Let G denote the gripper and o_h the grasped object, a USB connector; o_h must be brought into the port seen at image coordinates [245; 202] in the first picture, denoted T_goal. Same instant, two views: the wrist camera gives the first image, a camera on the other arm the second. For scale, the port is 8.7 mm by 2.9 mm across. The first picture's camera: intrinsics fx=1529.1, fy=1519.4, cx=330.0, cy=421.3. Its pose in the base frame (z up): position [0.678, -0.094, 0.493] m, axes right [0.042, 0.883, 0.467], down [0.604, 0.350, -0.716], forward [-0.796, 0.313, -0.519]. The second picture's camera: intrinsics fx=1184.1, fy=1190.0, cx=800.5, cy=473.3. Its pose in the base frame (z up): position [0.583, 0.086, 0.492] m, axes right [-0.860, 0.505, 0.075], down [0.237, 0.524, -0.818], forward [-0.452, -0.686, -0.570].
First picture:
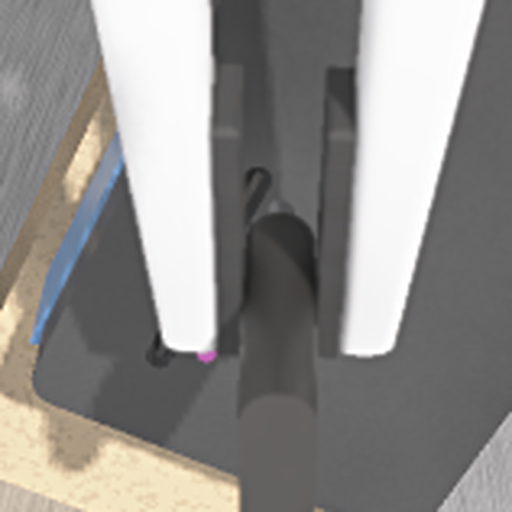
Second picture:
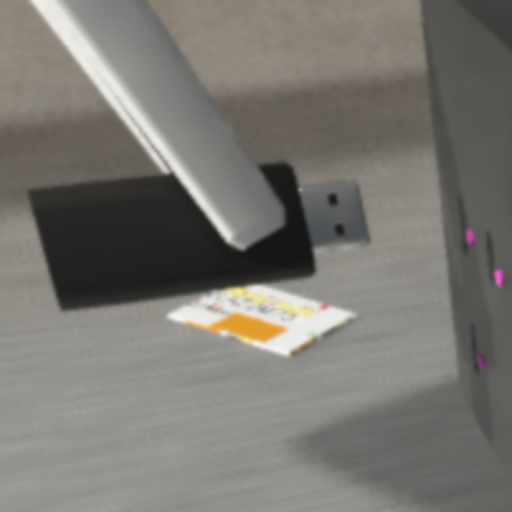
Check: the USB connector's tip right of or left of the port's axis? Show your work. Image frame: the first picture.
Tip at (280, 238), port at (245, 202)
Gap along the axis ≈ 12.7 mm
Pushed straight in, it lands at (280, 175)
Its miss has a component of 34.6 px right
Scale that way ≈ 10.04 px/mm
Offset = 34.6 / 10.04 = 3.4 mm
Answer: Right

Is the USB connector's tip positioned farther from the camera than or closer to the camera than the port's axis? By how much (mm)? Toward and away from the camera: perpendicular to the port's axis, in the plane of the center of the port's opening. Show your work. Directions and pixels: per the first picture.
The first picture: tip at (280, 238), port at (245, 202)
The second picture: tip at (362, 212), port at (463, 225)
Let g be the gap along the axis, d the offset away from the first picture's camera, and s the offset to the right in the first picture
s ≈ 3.4 mm
In the first picture it looks 3.1 mm out along the axis: 0.48 g + 0.88 d - 0.02 s = 3.1
In the second picture it looks 11.6 mm out along the axis: 0.98 g - 0.22 s = 11.6
Solving: g = 12.6 mm, d = -3.3 mm
Answer: Closer, 3.3 mm

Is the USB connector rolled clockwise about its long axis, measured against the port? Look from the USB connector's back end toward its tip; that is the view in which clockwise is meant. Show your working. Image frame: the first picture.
Across its tip, its midline runs from (266, 238) to (293, 239)
Matched to the port, that would run from (267, 233) to (292, 244)
So it's rolled about 26° counterclockwise
Answer: No
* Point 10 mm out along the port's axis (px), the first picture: (242, 252)
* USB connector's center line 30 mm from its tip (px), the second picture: (89, 246)
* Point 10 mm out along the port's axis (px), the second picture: (385, 236)
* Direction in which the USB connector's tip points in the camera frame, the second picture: [0.87, -0.22, 0.44]
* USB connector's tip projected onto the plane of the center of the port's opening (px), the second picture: (464, 199)
